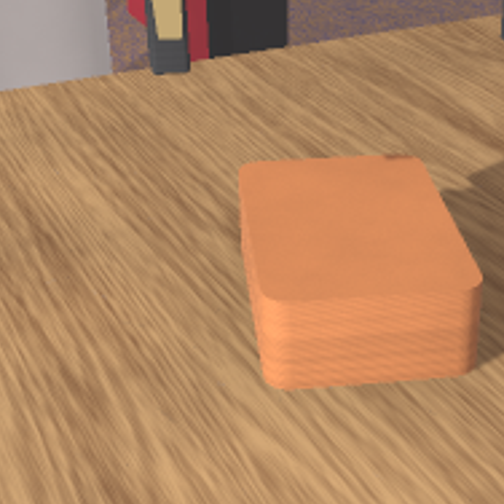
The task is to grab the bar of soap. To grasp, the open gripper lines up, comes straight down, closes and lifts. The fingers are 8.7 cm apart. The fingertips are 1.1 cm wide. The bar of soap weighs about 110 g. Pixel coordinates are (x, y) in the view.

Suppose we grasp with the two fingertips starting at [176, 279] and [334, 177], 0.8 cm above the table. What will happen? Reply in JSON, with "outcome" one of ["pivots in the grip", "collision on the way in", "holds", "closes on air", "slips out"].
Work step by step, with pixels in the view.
Way in: clear.
The fingers overlap it by 1.8 cm from their tips.
They meet a corner or a slope.
That's too steep for friction to hold.
Answer: {"outcome": "slips out"}
